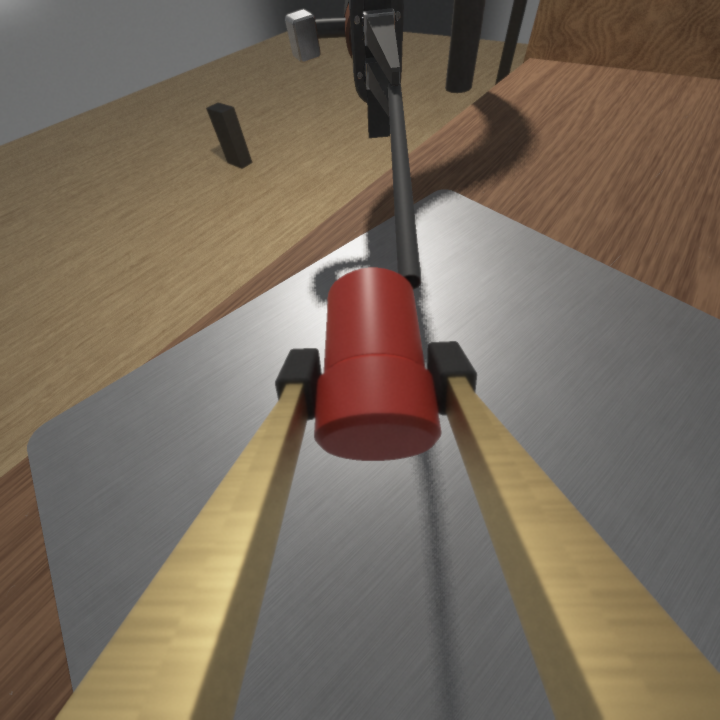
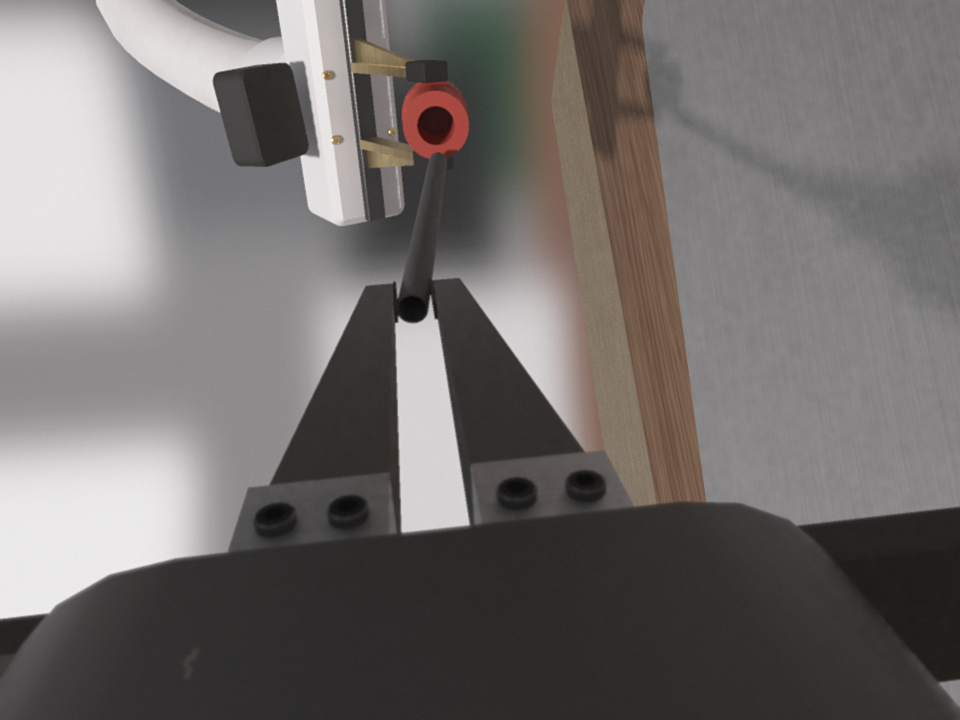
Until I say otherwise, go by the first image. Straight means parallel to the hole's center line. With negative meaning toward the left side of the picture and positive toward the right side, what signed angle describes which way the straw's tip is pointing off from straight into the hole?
-3°

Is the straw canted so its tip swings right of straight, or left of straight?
Left

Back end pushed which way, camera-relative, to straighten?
Away from the camera.

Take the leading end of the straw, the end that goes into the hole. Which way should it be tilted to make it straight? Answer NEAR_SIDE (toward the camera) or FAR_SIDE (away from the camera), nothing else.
NEAR_SIDE

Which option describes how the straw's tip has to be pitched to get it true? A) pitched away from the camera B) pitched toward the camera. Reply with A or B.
B

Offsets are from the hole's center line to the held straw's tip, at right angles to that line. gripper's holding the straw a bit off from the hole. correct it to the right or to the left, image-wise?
to the left

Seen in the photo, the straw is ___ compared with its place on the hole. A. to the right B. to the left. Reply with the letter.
A

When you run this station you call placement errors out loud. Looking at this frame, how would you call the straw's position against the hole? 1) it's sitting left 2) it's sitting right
2
